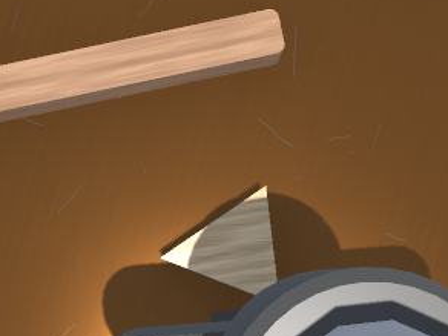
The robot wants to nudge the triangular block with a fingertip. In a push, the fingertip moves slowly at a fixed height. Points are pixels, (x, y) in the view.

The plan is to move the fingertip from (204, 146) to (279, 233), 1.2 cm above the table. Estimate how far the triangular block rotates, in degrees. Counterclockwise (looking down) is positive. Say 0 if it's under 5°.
-52
